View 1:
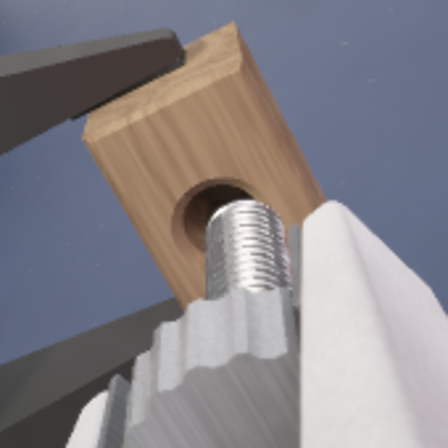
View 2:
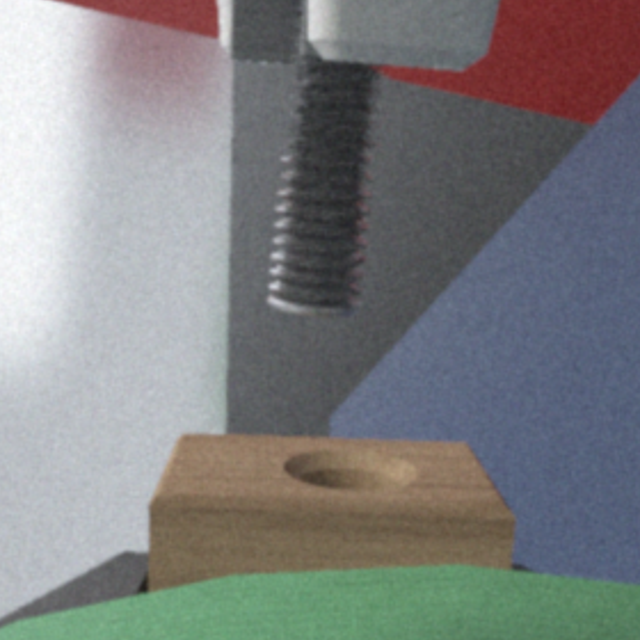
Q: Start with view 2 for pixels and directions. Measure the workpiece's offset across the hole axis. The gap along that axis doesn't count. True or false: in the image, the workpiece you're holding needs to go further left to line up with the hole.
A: False
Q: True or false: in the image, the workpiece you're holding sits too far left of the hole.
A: True
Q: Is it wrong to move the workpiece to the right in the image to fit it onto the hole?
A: No
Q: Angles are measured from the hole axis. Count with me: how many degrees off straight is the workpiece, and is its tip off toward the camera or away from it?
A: 3 degrees, away from the camera.
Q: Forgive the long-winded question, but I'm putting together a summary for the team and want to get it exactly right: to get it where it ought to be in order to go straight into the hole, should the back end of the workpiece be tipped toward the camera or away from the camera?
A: Away
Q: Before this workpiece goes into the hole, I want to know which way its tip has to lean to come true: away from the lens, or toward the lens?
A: Toward the lens
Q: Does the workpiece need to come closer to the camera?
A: Yes.
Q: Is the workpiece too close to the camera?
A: No.
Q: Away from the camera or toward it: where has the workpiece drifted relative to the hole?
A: Away from it
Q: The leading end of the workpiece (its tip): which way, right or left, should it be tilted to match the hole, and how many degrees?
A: Right, 4°
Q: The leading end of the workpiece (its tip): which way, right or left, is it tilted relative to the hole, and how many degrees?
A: Left, 4°
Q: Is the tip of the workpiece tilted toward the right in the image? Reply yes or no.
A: no
